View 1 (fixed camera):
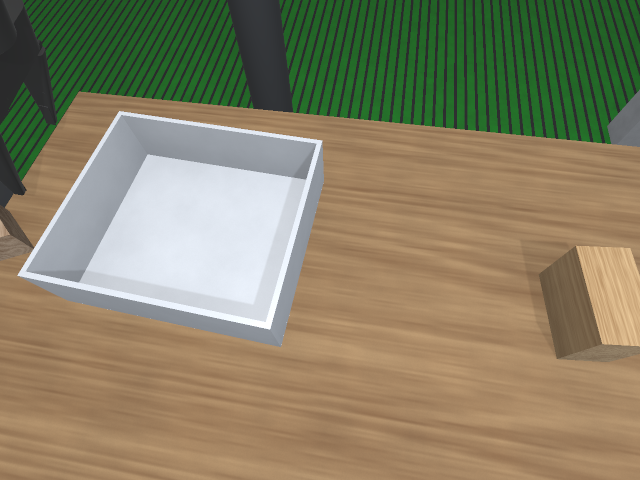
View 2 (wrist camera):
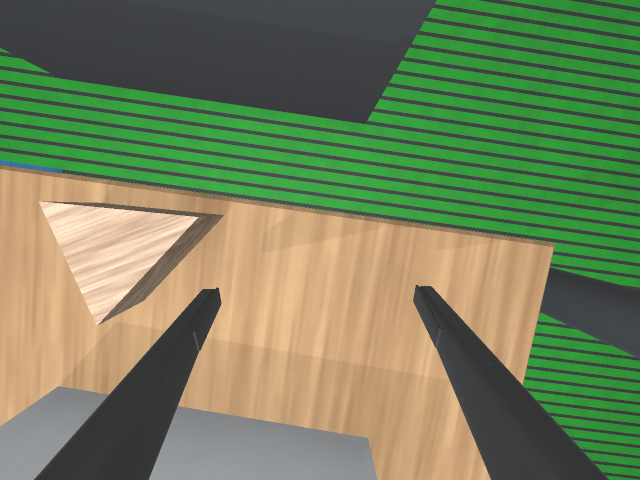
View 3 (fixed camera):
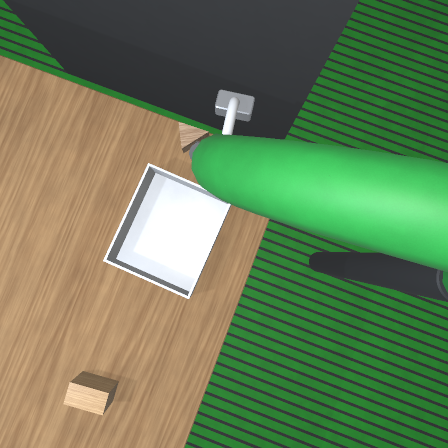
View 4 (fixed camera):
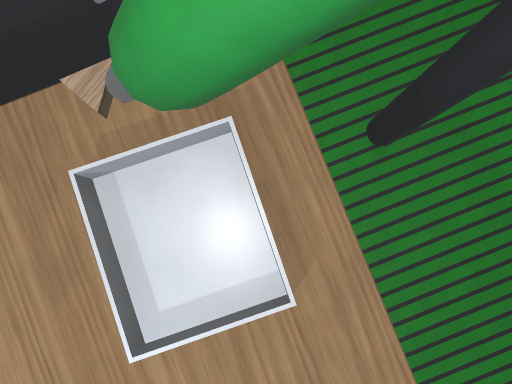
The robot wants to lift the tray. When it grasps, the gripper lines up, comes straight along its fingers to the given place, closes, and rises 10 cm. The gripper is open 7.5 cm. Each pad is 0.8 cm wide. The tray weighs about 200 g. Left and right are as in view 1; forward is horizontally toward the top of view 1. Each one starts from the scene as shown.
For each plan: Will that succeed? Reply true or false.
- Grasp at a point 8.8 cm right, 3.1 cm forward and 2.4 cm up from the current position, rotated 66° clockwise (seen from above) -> false
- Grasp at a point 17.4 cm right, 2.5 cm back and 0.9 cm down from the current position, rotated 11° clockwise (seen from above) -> true
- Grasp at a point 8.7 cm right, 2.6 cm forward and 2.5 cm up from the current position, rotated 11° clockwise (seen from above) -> false
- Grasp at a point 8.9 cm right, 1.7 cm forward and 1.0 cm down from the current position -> true
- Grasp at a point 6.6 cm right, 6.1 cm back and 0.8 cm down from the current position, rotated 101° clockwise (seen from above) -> true
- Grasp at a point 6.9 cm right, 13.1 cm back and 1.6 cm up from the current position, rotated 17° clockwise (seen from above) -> true
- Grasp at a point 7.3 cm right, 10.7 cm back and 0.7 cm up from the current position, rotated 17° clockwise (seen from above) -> true
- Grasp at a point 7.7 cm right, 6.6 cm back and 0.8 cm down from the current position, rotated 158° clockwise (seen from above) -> true
